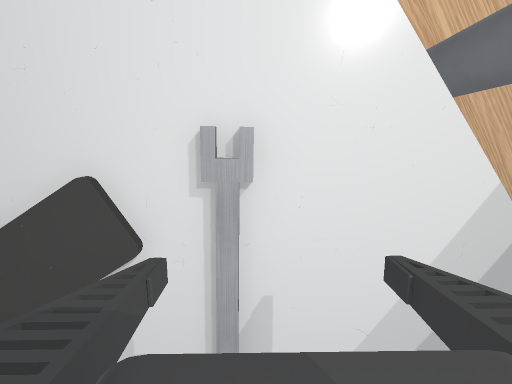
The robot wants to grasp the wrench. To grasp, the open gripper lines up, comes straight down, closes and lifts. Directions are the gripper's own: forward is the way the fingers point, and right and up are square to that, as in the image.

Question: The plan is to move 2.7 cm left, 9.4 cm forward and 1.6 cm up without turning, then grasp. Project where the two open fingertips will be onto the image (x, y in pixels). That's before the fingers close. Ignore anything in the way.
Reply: [168, 191] and [288, 191]

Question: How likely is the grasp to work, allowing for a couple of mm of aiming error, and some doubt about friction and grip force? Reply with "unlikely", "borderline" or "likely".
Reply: likely
